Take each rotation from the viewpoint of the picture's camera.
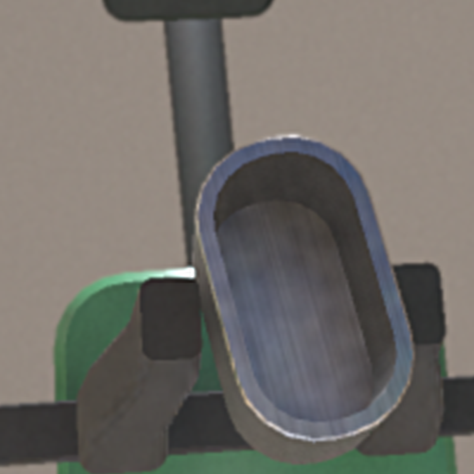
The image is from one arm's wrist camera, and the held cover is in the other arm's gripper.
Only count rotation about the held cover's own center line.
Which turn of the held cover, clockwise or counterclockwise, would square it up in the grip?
Clockwise
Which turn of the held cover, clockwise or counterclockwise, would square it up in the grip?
Clockwise
